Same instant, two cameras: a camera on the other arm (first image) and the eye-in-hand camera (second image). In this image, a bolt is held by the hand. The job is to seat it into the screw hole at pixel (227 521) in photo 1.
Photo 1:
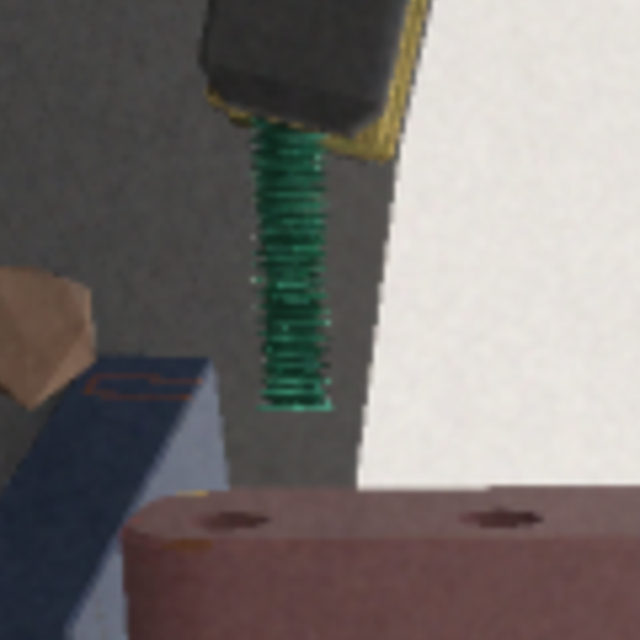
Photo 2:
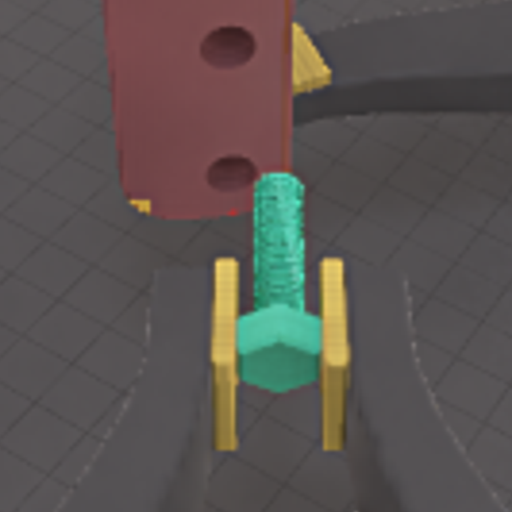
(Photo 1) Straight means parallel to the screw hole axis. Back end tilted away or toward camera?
away
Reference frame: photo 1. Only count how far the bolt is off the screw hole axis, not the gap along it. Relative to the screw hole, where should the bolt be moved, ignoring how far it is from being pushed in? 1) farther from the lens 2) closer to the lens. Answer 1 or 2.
1
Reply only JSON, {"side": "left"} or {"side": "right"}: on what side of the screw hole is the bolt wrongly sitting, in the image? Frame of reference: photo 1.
{"side": "right"}
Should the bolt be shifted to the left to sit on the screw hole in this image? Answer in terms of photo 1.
Yes
